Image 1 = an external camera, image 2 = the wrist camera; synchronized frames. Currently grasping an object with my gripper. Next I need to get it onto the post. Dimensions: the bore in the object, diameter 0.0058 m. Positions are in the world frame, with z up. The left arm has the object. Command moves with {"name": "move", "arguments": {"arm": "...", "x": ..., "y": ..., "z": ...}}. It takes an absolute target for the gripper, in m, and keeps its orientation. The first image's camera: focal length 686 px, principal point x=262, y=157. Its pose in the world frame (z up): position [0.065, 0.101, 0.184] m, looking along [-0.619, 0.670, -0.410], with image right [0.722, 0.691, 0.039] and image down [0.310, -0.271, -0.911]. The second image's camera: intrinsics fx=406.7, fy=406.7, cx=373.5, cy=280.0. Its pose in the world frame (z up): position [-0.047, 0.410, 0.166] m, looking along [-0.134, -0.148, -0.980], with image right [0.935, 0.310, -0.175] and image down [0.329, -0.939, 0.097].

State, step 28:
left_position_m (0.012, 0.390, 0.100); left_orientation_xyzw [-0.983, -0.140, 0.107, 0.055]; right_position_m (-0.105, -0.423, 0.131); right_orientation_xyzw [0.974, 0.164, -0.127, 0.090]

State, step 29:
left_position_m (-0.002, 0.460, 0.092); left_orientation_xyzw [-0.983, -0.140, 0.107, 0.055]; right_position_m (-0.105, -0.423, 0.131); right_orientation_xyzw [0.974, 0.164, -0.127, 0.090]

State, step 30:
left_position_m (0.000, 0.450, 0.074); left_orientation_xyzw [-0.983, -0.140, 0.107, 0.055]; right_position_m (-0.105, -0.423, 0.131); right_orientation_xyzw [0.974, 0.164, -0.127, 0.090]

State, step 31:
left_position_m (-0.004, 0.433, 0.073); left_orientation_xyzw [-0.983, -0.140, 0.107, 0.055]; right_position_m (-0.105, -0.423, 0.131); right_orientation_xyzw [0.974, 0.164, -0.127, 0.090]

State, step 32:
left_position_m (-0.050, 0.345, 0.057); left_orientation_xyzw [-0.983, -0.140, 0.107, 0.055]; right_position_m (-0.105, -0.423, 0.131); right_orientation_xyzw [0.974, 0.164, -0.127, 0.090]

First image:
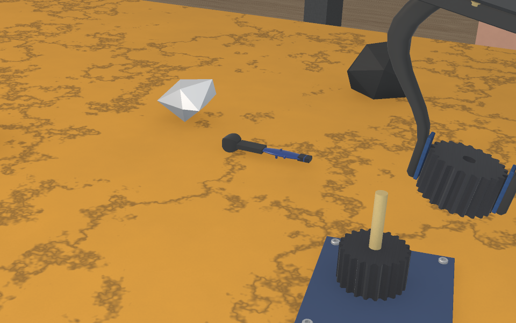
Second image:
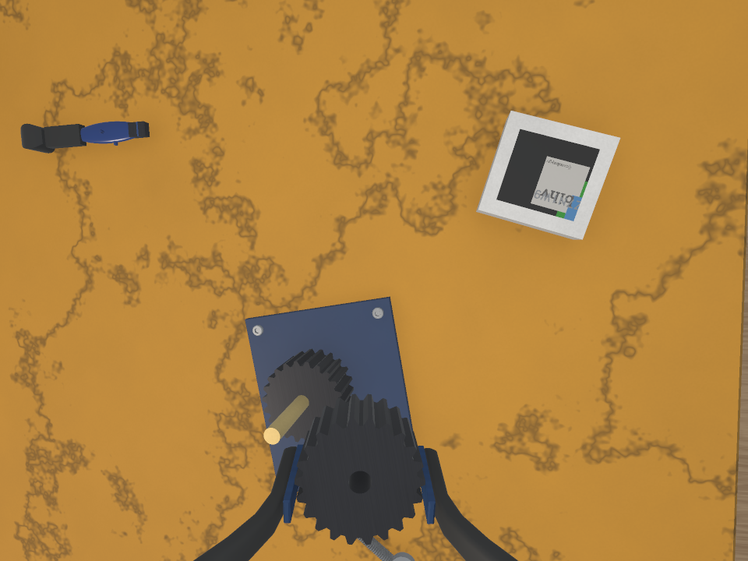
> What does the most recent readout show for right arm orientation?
[0.974, 0.164, -0.127, 0.090]
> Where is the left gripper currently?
(-0.050, 0.345, 0.057)
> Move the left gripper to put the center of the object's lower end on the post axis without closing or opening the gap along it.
{"name": "move", "arguments": {"arm": "left", "x": -0.078, "y": 0.334, "z": 0.057}}
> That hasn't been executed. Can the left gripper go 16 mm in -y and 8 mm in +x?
{"name": "move", "arguments": {"arm": "left", "x": -0.042, "y": 0.329, "z": 0.057}}
